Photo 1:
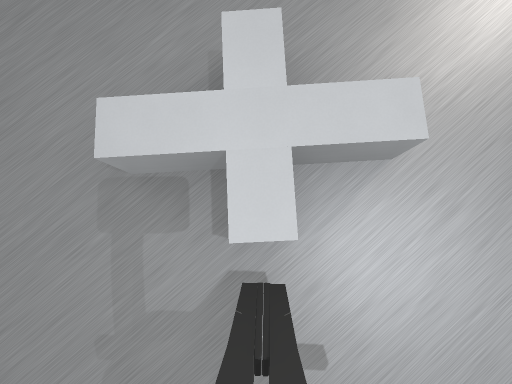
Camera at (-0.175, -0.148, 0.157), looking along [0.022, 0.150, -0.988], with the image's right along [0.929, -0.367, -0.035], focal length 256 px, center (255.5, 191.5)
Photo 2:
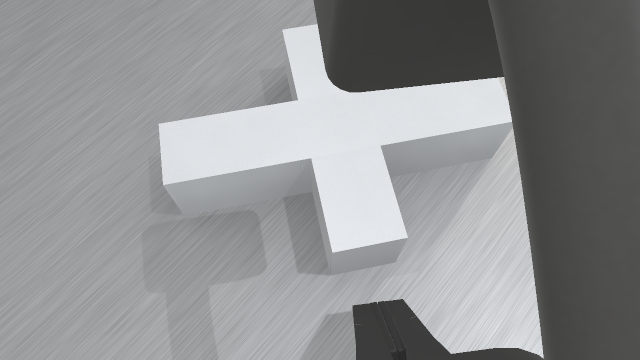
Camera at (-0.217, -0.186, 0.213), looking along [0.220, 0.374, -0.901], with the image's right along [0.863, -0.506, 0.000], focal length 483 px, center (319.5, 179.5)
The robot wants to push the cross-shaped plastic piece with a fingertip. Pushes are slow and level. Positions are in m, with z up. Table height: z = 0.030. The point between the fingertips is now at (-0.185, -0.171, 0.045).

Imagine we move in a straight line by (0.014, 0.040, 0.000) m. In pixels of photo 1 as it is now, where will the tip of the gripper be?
(259, 189)

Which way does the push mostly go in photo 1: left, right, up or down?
up

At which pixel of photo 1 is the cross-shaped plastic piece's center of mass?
(257, 131)

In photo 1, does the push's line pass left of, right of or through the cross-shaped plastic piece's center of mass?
Through it

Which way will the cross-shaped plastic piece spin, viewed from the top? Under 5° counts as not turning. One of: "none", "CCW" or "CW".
none
